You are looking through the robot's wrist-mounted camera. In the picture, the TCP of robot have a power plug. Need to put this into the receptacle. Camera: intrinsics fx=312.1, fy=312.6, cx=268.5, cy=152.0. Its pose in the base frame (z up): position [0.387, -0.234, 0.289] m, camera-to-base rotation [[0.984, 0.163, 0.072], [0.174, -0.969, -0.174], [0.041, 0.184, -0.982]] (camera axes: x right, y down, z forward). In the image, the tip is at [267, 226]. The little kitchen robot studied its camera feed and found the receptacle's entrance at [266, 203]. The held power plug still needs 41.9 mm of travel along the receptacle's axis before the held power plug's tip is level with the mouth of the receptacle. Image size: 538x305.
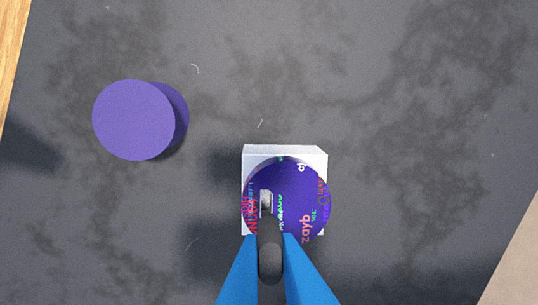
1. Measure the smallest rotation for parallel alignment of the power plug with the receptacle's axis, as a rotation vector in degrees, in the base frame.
[3, 1, 0]
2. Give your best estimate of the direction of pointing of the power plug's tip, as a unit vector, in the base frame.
[0.02, -0.06, -1.00]
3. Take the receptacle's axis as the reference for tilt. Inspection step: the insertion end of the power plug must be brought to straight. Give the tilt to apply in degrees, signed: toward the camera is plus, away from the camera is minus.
3.6°
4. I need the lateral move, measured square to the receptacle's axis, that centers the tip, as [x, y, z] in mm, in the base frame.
[0.8, -0.7, 0.0]
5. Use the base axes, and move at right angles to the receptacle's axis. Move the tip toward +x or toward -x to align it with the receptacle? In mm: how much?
0.8 mm +x
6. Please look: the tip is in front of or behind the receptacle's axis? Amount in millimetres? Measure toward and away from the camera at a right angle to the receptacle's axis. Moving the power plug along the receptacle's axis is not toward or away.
0.9 mm in front
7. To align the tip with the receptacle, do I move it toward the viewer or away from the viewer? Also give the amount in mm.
0.9 mm away
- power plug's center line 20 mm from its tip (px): [268, 239]
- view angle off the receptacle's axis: 20.0 deg
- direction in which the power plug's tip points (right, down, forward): [-0.03, -0.12, 0.99]
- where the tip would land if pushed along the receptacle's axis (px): [265, 202]
